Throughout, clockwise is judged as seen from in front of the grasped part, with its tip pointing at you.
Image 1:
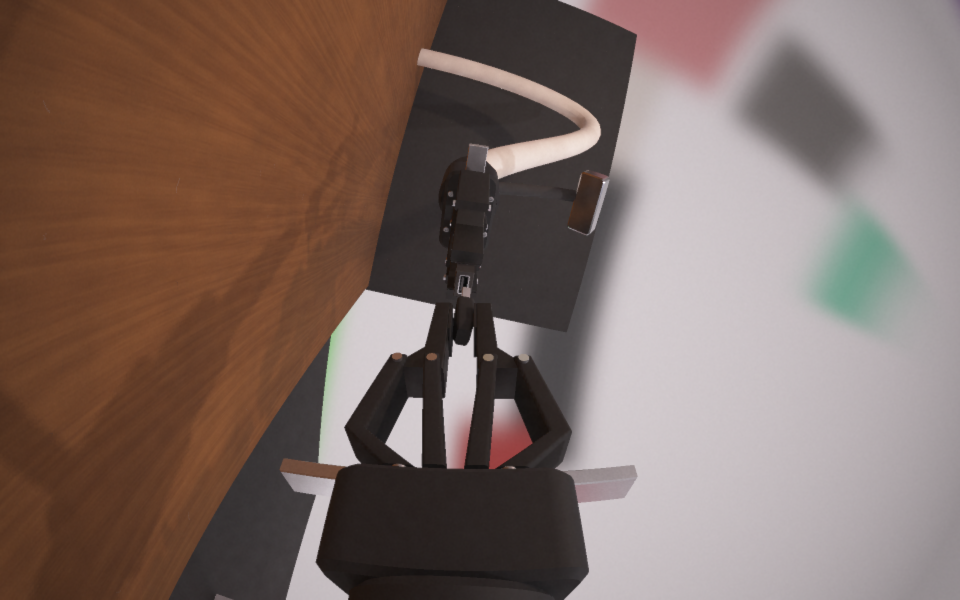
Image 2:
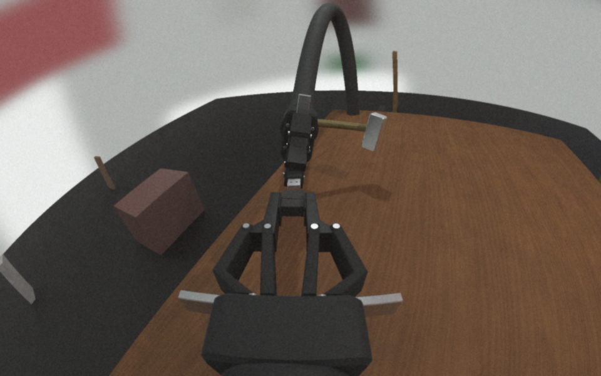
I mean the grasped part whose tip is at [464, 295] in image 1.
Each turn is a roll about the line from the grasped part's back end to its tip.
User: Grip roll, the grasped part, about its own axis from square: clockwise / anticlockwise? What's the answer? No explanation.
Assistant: anticlockwise
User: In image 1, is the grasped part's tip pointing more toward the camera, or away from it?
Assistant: away
